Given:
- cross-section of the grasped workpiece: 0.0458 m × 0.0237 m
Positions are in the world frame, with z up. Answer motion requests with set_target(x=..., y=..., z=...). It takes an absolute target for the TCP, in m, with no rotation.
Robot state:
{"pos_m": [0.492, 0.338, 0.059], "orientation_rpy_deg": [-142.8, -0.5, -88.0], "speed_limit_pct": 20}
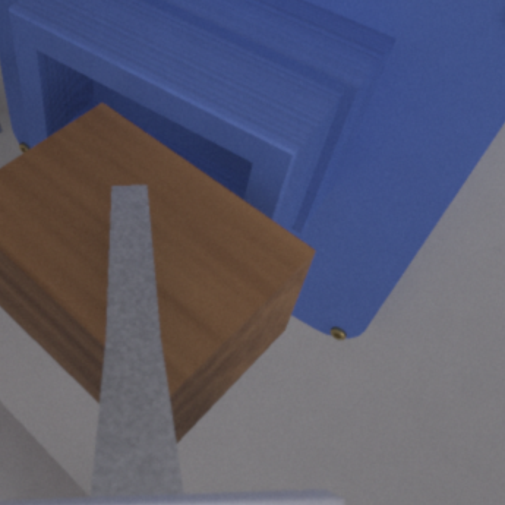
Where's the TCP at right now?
[0.492, 0.338, 0.059]
